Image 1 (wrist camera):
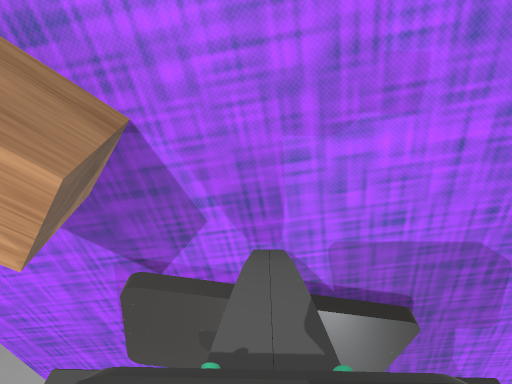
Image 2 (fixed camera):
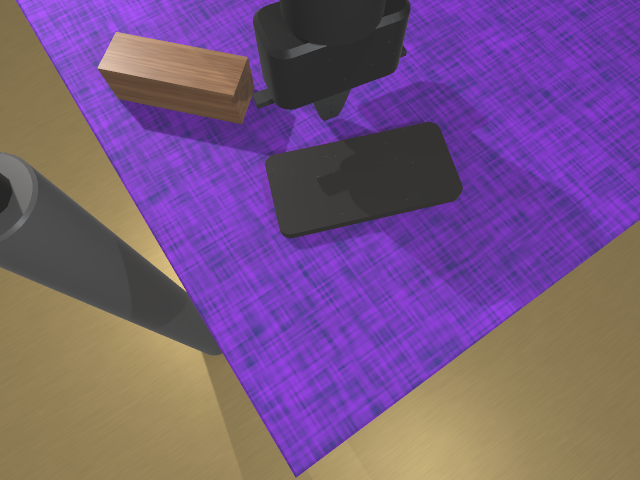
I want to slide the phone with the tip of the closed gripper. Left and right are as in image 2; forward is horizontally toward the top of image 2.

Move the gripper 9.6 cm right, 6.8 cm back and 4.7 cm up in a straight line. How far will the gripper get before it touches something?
All the way
